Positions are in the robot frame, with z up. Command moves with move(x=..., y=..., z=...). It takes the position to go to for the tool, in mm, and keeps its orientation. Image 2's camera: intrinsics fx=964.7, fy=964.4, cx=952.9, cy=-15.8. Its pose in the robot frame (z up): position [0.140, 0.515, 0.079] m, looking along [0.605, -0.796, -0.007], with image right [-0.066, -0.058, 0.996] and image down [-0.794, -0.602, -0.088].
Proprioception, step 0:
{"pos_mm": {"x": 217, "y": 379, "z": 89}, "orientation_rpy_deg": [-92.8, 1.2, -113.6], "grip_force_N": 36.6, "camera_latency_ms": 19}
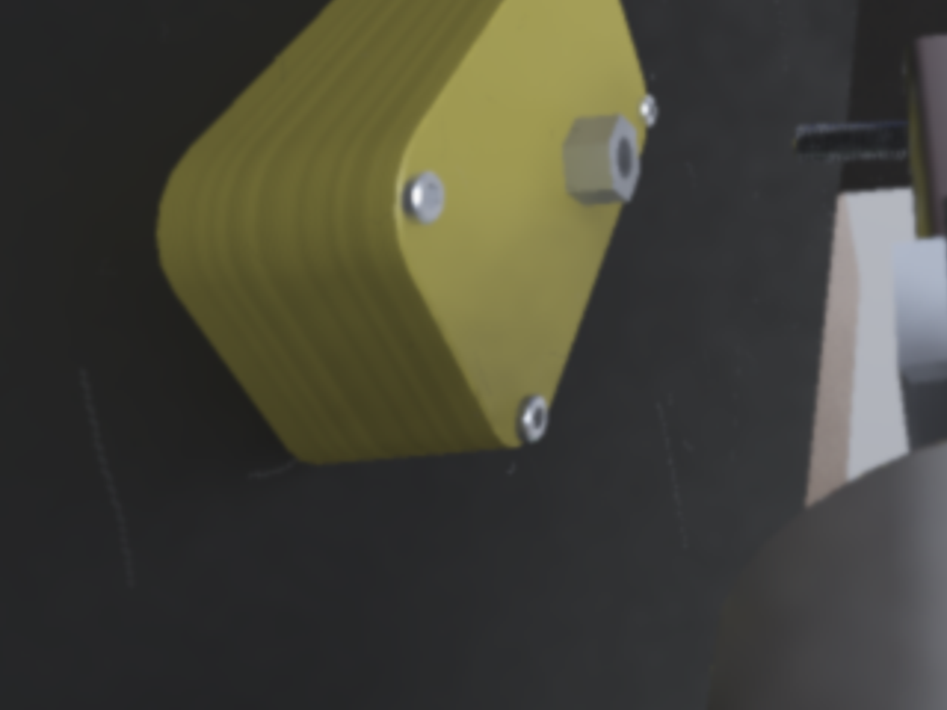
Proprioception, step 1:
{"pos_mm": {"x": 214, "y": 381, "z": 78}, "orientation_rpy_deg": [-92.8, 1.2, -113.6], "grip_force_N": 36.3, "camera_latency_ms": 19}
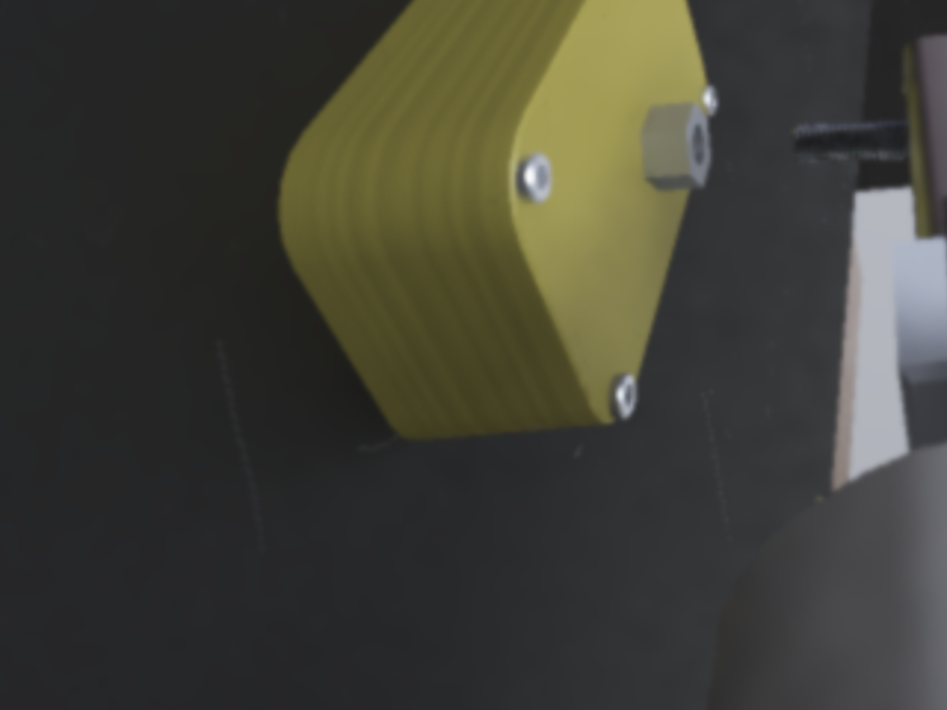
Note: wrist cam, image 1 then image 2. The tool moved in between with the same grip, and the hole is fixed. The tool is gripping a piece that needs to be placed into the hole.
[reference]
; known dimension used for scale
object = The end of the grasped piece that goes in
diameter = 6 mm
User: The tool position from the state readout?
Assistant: {"x": 214, "y": 381, "z": 78}
